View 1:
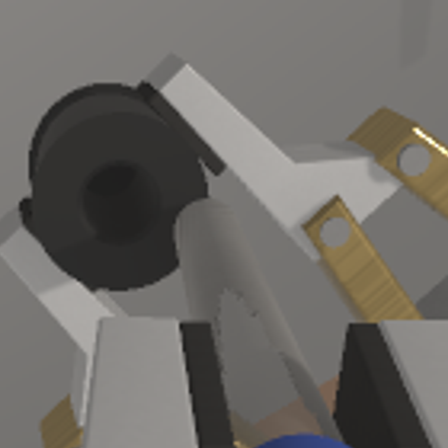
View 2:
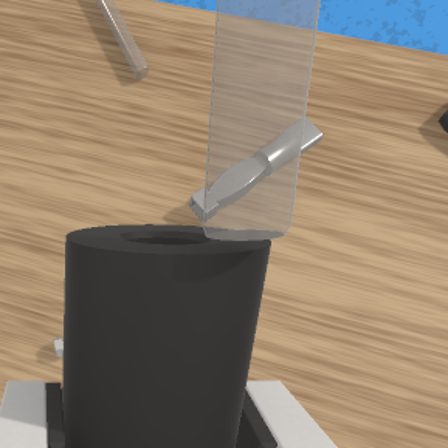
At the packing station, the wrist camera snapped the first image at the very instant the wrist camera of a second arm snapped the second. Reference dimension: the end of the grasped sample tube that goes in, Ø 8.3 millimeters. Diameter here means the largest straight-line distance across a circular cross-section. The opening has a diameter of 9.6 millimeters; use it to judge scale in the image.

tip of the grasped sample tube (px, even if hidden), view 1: [205, 229]
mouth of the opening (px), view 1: [119, 203]
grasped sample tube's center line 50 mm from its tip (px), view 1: [241, 335]
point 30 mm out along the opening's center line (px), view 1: [132, 242]
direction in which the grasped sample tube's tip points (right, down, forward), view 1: [0.07, -0.33, 0.94]
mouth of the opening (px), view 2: [165, 237]
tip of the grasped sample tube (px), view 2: [244, 234]
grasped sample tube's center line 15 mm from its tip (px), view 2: [262, 55]
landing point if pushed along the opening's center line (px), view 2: [242, 251]
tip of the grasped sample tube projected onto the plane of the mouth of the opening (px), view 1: [204, 227]
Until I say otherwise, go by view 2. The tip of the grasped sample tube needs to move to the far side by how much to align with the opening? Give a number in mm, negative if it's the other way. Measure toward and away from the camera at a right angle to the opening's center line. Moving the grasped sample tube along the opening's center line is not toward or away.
8.2
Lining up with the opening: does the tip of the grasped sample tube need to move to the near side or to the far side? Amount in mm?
far side, 8.2 mm
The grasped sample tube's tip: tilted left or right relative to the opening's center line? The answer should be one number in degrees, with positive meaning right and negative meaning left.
3
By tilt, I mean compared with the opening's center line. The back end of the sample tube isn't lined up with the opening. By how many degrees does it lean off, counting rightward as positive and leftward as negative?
-3°
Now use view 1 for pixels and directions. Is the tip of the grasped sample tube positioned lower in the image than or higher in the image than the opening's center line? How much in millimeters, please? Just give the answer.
lower, 3.1 mm
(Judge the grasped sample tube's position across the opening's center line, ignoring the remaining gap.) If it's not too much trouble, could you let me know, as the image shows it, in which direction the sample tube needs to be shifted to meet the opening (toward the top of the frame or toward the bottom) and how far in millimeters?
Toward the top of the frame, 3.1 mm
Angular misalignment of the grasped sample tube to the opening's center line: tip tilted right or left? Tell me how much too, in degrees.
right, 3 degrees
